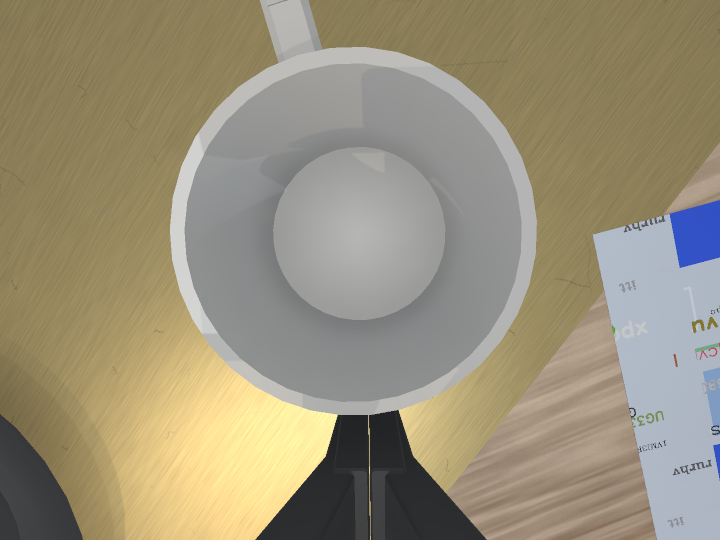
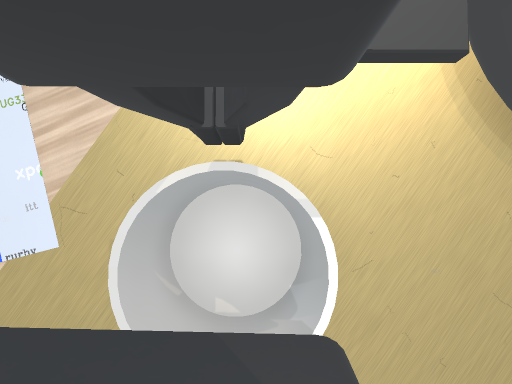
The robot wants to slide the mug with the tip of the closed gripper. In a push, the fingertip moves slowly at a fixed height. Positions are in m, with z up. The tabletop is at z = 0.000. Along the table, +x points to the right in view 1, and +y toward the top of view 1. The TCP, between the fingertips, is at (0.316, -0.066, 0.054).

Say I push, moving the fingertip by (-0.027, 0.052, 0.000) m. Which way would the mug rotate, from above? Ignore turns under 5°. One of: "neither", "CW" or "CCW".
CW
